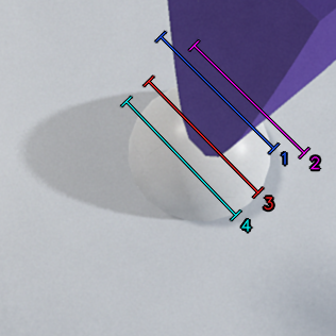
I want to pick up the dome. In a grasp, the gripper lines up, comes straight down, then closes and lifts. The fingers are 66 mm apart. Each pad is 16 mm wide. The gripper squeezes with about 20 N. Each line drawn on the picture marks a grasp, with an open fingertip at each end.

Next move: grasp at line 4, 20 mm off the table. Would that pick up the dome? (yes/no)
no
